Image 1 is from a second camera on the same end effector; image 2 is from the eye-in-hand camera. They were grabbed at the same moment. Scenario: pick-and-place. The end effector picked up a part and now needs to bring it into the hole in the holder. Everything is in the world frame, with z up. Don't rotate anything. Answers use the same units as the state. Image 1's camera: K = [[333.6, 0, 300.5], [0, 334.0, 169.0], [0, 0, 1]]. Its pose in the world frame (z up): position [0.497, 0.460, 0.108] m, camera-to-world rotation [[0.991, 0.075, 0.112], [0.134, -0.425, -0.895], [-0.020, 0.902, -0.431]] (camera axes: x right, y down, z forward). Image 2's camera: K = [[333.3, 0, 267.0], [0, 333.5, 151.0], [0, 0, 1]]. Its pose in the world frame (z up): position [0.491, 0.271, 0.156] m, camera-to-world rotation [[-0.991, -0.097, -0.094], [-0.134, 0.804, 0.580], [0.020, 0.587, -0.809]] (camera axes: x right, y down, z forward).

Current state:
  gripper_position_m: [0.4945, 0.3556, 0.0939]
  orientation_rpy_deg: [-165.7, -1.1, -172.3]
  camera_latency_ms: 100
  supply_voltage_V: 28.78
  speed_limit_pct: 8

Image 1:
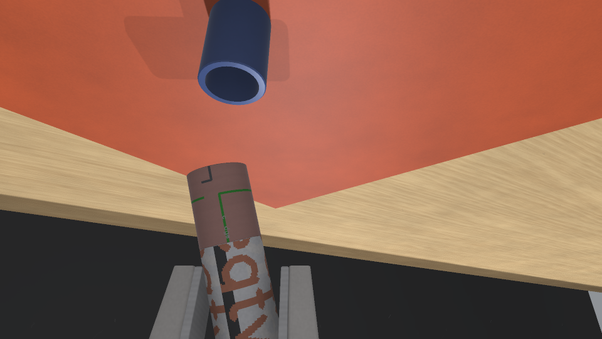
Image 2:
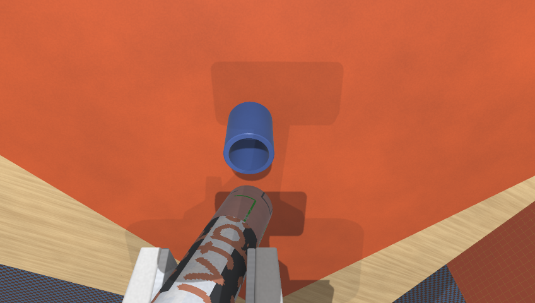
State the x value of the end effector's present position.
0.4945
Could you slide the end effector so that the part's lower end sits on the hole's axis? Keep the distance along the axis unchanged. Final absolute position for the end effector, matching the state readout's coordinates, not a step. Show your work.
Now at [0.4945, 0.3556, 0.0939]
Move by [0.0011, 0.0002, 0.0000]
x: 0.4945 + 0.0011 = 0.4956
y: 0.3556 + 0.0002 = 0.3558
z: 0.0939 + 0.0000 = 0.0939
Final answer: [0.4956, 0.3558, 0.0939]
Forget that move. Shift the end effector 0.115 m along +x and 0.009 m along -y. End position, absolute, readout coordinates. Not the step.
[0.6095, 0.3466, 0.0939]
